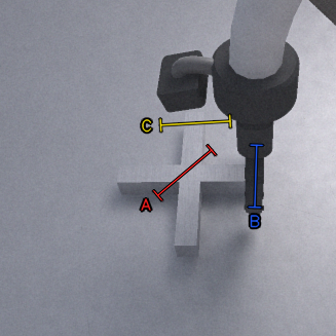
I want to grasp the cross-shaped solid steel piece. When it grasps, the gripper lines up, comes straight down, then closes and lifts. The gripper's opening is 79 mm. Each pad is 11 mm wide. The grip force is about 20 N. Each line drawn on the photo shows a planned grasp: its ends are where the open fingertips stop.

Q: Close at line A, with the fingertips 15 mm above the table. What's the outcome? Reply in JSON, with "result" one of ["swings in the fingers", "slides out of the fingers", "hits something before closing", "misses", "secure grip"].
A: {"result": "secure grip"}
